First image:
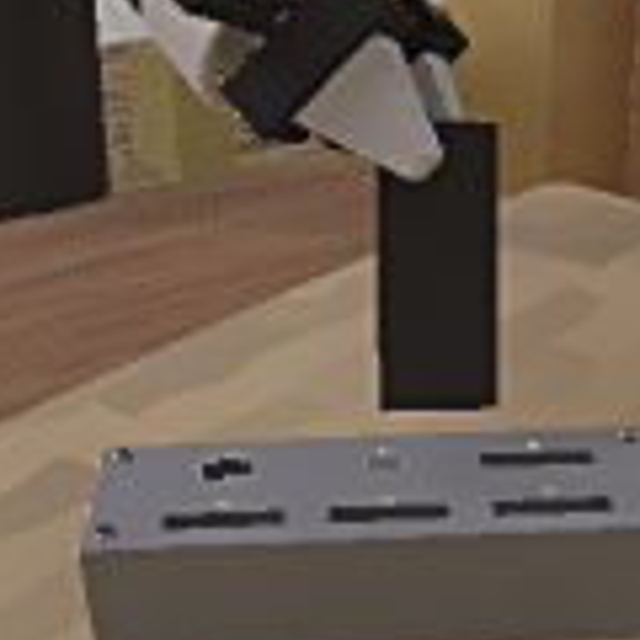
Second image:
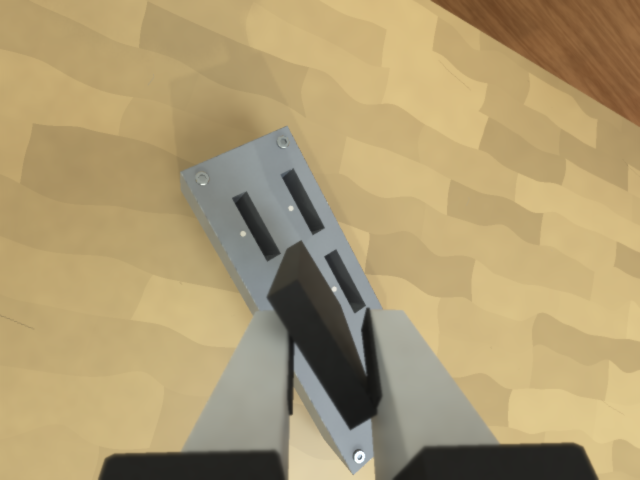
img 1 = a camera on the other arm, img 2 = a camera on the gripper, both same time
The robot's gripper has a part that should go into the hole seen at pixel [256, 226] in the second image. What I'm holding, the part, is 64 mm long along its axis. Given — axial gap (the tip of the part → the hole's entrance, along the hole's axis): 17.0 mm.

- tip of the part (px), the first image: (438, 409)
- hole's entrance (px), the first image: (537, 458)
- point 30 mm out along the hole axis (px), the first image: (544, 344)
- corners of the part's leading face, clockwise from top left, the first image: (378, 409), (493, 406), (498, 409), (380, 412)
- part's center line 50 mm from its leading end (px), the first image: (436, 186)
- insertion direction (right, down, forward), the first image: [-0.02, 0.84, 0.54]
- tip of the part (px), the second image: (314, 277)
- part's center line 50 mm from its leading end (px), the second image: (320, 326)
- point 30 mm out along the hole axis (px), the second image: (276, 215)
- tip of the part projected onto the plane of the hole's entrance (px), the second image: (298, 275)
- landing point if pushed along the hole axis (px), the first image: (437, 473)

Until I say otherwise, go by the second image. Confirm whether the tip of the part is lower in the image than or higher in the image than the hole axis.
lower

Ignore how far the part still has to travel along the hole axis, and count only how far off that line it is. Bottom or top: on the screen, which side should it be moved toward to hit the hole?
top

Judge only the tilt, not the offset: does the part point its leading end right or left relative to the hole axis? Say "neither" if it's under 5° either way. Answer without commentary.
right

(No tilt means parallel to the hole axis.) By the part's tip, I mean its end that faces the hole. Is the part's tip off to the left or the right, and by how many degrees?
The right, 19°

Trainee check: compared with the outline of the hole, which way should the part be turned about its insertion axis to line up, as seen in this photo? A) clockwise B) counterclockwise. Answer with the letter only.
A

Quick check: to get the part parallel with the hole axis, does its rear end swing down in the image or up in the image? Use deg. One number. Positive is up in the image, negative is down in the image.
10

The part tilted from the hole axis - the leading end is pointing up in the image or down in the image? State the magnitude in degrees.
up, 10°

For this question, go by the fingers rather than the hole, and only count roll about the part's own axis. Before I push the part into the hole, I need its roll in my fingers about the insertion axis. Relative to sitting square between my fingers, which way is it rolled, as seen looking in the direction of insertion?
Counterclockwise

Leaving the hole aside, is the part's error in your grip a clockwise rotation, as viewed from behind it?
No

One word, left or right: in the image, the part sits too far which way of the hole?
right

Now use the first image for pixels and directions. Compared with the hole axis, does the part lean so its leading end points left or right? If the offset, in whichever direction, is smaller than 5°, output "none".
none

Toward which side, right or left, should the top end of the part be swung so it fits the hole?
right
